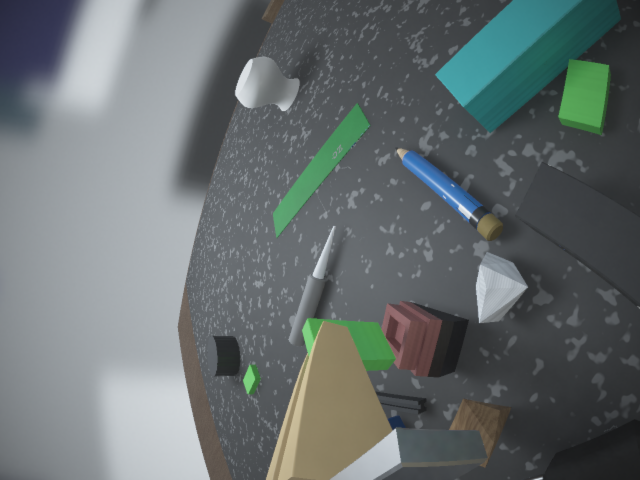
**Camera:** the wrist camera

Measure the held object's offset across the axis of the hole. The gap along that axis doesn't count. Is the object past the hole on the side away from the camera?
No

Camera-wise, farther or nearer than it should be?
Nearer

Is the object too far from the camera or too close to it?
Too close to the camera, by 17.1 mm.

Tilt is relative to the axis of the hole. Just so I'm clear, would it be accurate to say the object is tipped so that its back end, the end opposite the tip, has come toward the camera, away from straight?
Yes

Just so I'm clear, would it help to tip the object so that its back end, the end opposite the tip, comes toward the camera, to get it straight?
No

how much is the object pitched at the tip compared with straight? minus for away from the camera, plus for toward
-17°

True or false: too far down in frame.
True

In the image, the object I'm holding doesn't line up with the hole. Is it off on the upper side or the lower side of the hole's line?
lower

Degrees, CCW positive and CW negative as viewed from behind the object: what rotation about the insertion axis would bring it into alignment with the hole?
29°

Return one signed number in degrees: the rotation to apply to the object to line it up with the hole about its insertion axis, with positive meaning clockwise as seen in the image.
-29

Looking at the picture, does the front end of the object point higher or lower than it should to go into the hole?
higher
